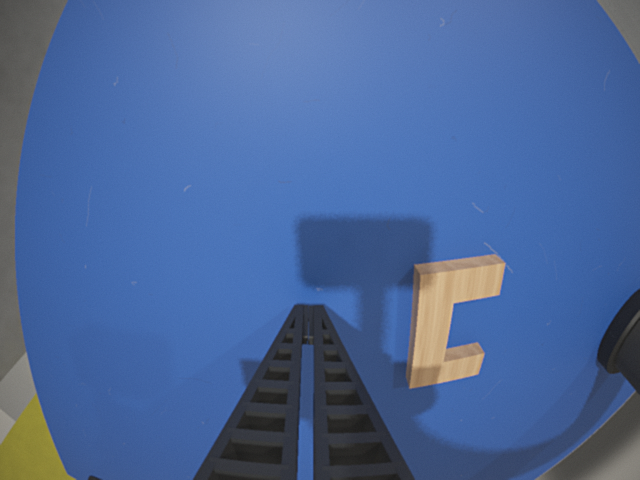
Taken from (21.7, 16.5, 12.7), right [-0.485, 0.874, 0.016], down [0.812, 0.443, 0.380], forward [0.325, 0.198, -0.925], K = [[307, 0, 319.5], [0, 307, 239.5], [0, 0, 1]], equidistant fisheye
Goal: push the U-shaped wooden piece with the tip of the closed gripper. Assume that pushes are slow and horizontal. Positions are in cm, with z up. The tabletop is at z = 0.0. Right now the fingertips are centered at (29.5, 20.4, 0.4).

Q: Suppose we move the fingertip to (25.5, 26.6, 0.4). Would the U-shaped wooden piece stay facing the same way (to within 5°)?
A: No

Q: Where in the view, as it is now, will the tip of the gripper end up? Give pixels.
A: (451, 296)
